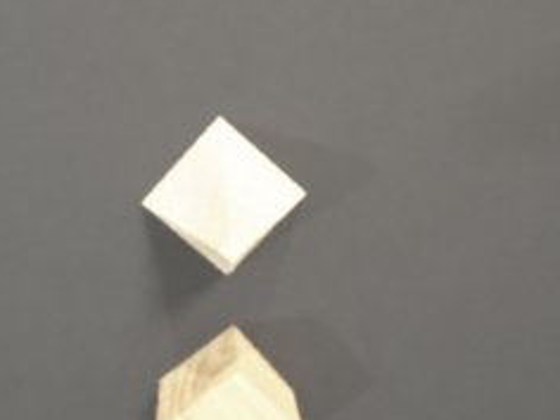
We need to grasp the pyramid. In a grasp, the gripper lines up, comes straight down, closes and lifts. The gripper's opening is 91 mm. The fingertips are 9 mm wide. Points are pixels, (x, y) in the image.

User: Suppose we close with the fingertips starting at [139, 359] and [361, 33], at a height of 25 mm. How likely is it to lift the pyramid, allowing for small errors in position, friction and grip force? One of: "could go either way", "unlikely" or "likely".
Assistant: likely
